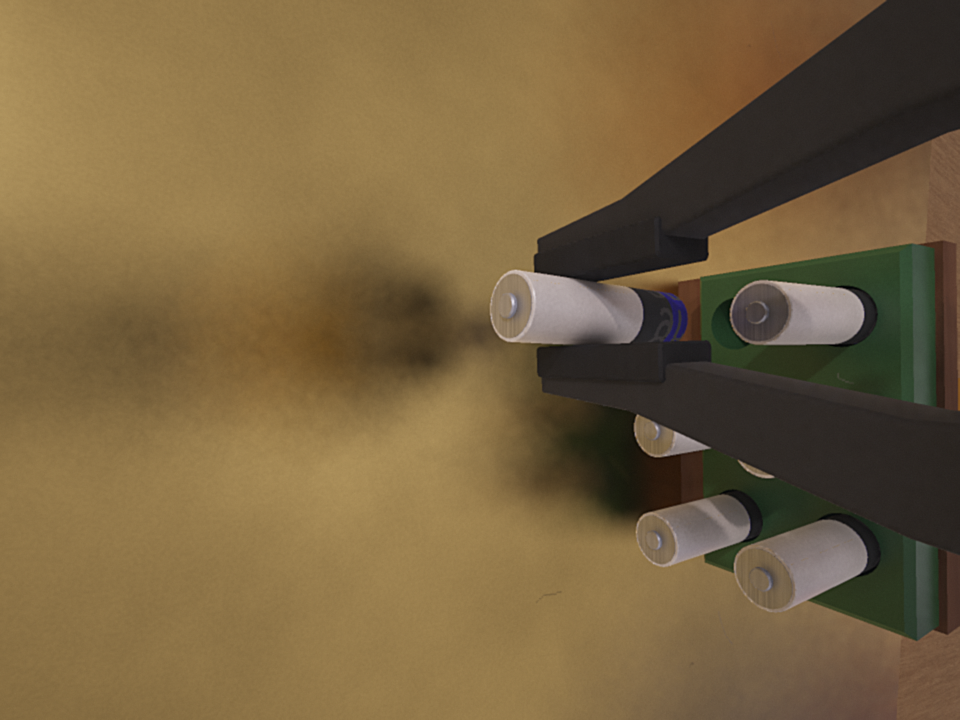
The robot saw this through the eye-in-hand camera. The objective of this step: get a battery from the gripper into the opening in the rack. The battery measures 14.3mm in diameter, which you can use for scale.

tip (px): (663, 320)
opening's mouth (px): (734, 323)
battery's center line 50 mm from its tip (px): (510, 305)
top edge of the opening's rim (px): (736, 297)
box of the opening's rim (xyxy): [711, 297, 759, 349]
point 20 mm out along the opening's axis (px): (693, 322)
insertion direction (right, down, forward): [0.85, -0.02, 0.52]
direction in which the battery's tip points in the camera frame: [0.82, 0.02, 0.58]
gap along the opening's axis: 42.1 mm
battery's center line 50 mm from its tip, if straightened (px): (499, 316)
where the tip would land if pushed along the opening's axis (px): (758, 323)
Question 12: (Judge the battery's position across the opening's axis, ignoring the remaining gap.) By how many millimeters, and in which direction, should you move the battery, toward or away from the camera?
7.6 mm away from the camera
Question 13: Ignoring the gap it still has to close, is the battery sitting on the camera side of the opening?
Yes
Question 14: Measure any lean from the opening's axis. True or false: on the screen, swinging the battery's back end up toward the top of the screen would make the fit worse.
True
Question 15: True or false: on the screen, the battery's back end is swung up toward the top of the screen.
True
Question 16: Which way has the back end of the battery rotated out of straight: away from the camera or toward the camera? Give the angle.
Toward the camera, 4°
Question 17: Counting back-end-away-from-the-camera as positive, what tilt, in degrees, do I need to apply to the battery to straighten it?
4 degrees
